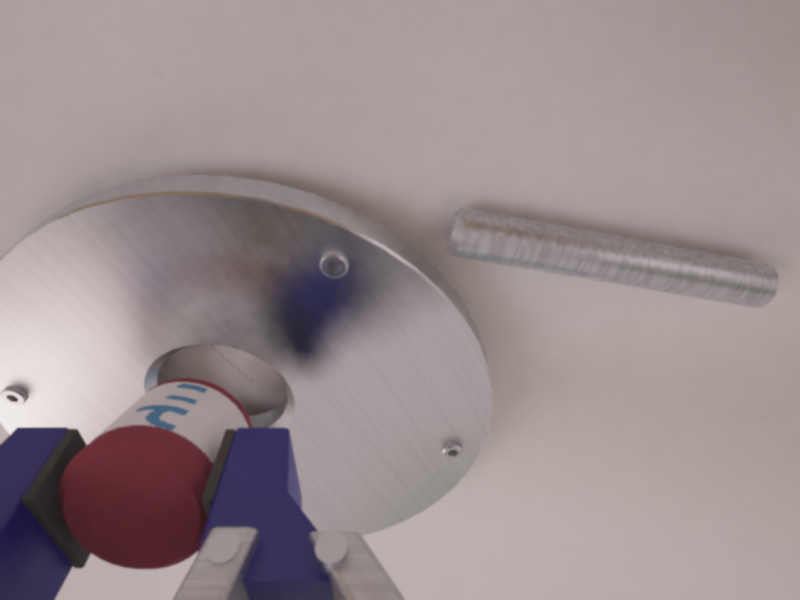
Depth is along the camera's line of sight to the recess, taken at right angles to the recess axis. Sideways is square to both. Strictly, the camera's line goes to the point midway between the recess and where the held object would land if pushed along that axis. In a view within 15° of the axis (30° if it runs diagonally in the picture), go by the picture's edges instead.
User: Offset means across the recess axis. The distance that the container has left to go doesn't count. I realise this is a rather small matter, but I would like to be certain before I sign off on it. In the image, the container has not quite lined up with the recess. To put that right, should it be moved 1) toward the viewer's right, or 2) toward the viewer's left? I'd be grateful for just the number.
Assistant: 1

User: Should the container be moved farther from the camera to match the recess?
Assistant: No

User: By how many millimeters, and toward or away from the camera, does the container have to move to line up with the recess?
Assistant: 5 mm toward the camera.

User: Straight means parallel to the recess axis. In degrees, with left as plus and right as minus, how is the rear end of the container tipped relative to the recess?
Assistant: +8.9°

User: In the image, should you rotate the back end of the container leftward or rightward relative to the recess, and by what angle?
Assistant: Rightward, 8.9°

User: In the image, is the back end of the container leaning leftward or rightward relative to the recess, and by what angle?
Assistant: Leftward, 8.9°

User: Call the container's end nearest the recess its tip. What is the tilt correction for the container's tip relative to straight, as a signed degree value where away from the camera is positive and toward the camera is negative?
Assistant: -20.2°
